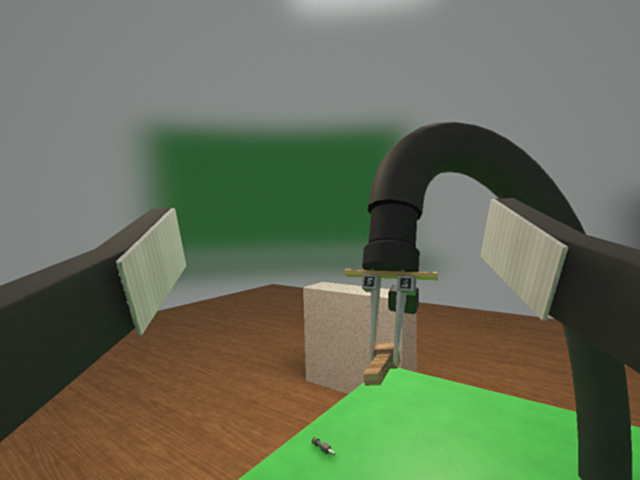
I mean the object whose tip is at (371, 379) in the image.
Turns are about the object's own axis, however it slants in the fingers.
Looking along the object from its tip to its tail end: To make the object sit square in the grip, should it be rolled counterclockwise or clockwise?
clockwise
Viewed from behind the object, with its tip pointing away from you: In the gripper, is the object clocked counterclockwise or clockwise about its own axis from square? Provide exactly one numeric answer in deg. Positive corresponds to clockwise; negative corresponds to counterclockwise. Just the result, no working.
10.6
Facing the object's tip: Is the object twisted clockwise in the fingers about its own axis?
no
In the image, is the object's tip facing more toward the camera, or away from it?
toward
